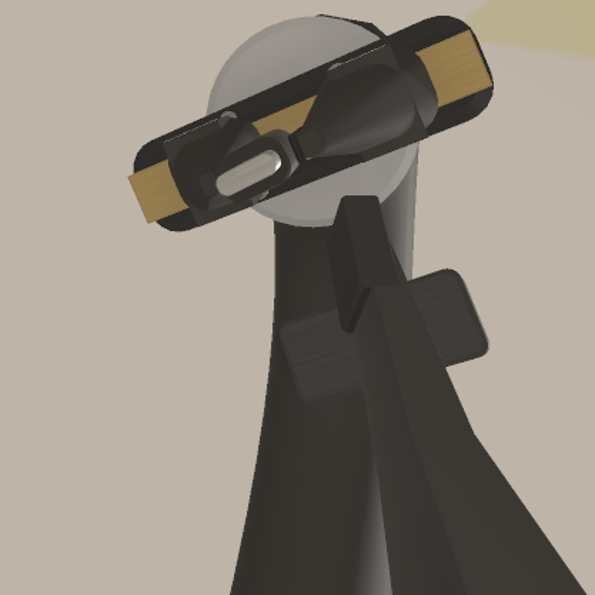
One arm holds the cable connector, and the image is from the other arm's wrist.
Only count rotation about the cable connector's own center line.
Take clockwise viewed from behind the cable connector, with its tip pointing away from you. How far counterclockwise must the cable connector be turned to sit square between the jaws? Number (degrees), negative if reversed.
5

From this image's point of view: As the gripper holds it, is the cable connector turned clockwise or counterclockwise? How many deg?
counterclockwise, 5°

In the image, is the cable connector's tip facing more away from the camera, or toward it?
toward
